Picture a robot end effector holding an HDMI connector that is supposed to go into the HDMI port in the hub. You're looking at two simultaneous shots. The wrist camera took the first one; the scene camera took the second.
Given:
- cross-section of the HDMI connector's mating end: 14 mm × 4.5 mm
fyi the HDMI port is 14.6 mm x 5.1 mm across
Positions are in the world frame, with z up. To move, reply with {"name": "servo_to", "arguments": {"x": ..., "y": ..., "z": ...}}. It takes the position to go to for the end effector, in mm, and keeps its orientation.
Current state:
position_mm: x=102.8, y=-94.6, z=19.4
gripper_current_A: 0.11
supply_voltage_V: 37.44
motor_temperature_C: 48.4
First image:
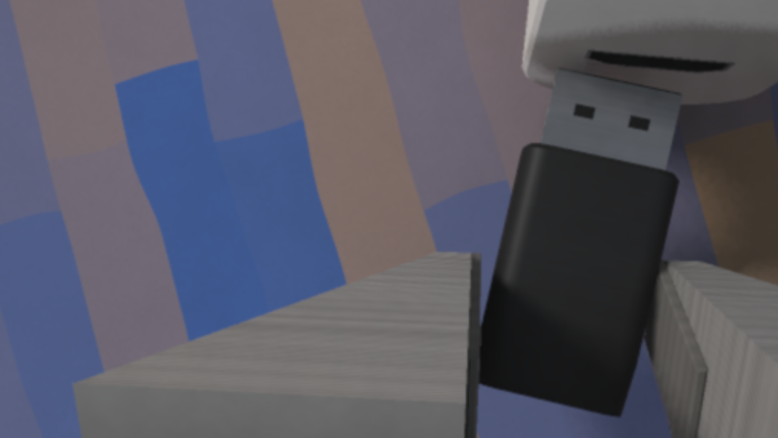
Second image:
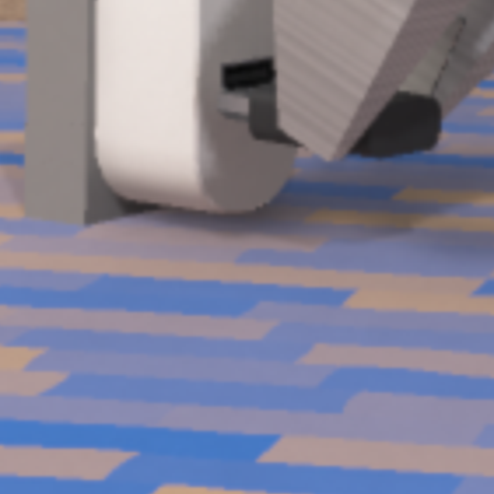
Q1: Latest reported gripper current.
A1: 0.11 A
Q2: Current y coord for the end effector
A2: -94.6 mm
